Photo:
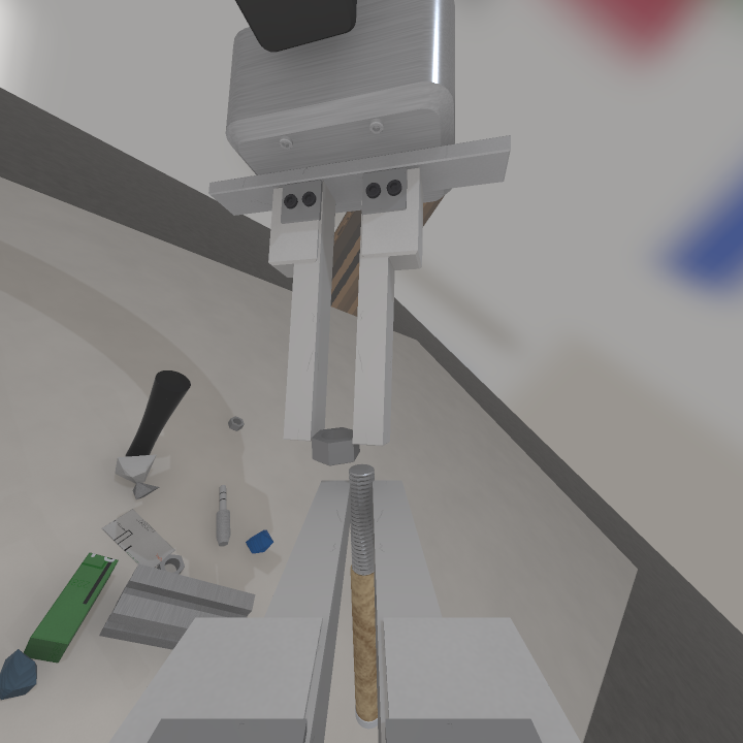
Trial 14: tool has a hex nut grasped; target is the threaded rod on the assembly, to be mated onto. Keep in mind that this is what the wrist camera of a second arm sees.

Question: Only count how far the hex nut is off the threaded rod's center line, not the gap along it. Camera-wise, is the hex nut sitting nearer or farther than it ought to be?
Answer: farther
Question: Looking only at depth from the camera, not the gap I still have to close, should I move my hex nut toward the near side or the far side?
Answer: Toward the near side.
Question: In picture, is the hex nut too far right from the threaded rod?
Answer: No
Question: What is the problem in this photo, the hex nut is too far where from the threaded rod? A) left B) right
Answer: A
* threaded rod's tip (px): (361, 469)
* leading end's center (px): (336, 456)
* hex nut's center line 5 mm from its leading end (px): (336, 443)
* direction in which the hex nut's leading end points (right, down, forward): [0.03, 0.99, 0.13]
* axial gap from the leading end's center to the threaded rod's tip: 4.1 mm
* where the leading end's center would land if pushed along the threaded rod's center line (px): (337, 466)
